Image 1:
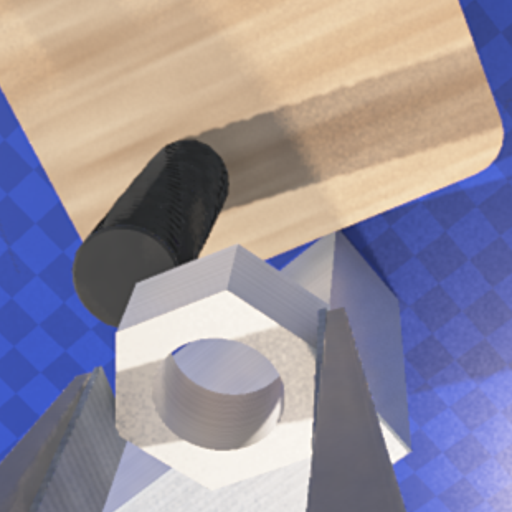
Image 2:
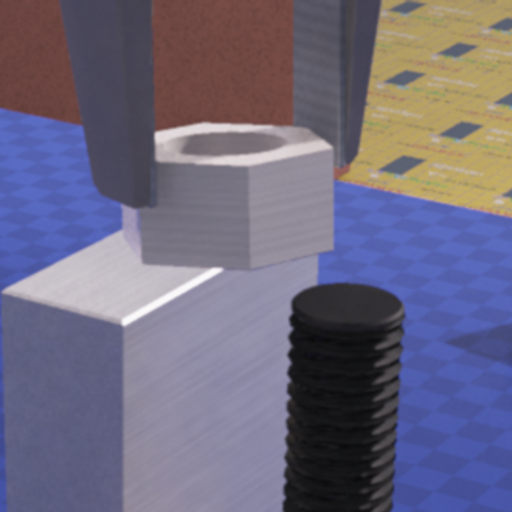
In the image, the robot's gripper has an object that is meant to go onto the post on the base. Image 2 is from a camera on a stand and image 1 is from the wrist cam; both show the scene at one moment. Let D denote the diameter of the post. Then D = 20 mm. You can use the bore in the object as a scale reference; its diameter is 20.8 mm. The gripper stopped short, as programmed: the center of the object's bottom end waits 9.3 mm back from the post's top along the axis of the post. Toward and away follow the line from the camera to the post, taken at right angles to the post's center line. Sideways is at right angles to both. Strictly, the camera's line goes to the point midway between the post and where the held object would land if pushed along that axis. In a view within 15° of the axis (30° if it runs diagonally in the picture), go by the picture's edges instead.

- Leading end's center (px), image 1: [230, 342]
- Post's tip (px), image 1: [126, 279]
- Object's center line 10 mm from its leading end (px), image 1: [223, 372]
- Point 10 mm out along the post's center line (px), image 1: [113, 298]
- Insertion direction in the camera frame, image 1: [0.04, -0.41, 0.91]
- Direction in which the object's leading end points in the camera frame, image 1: [0.04, -0.52, 0.85]
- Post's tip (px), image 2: [347, 302]
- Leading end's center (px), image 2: [227, 245]
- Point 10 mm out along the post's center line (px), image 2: [350, 246]
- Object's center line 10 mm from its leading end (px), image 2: [225, 185]
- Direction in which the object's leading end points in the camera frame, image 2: [0.03, 0.93, 0.36]
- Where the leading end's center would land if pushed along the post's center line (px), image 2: [225, 296]
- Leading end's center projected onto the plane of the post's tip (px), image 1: [236, 322]
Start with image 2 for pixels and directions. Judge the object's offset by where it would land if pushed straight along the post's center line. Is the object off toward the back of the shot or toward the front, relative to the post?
Toward the back
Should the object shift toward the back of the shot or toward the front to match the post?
Toward the front
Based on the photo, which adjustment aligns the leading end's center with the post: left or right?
Right
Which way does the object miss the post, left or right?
left
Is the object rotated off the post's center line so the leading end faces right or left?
Right
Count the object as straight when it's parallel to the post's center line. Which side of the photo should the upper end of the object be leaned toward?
The right.
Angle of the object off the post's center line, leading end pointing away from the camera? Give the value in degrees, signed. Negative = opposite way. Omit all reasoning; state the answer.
-7
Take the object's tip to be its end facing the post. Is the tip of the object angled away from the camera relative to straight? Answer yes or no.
no
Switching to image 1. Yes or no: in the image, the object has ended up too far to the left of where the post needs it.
No
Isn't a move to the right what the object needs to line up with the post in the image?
No
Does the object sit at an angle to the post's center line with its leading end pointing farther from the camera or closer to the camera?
Closer
